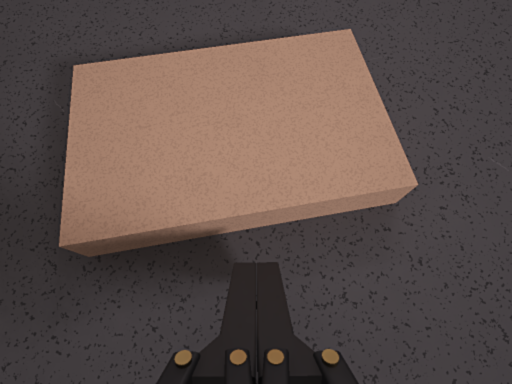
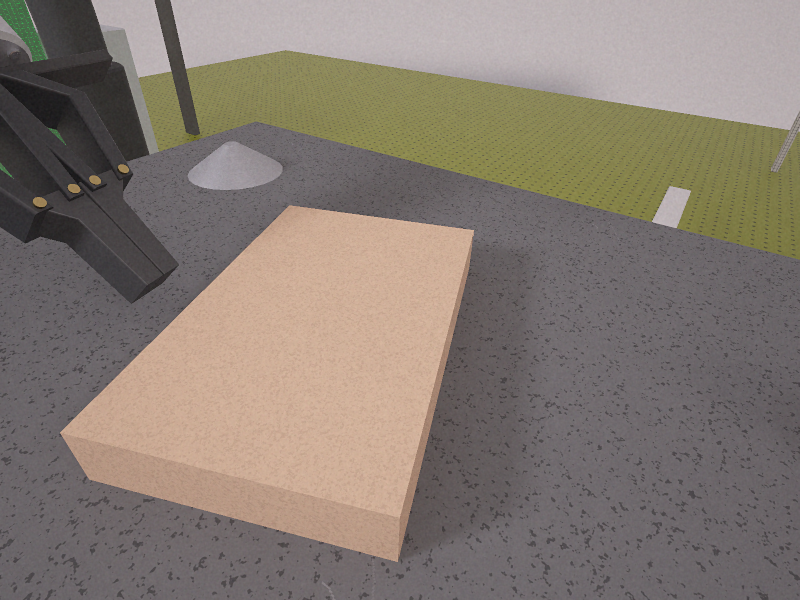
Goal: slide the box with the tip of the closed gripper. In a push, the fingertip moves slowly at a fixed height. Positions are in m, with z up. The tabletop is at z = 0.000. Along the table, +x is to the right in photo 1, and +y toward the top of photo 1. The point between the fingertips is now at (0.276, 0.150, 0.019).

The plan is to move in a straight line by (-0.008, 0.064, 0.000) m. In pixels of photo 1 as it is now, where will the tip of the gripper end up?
(240, 158)

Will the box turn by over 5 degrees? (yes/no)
no
